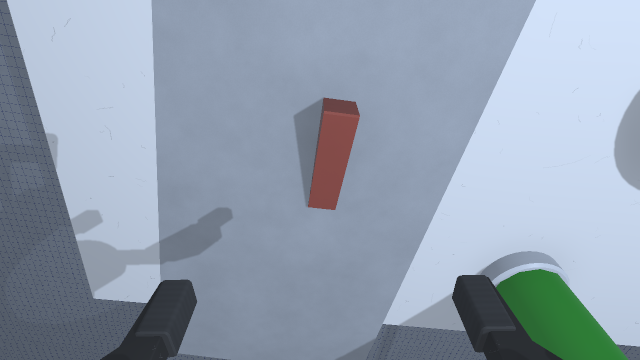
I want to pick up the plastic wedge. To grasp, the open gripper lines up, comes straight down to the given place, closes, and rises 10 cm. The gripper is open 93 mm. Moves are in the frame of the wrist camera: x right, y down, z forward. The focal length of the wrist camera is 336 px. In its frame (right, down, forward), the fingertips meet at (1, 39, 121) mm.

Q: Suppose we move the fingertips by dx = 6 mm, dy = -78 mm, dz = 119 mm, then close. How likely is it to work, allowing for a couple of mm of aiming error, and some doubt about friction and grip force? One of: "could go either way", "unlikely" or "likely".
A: unlikely

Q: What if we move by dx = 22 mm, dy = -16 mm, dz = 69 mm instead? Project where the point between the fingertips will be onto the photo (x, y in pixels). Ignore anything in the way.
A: (360, 221)

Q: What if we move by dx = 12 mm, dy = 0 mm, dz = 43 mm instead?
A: (347, 260)
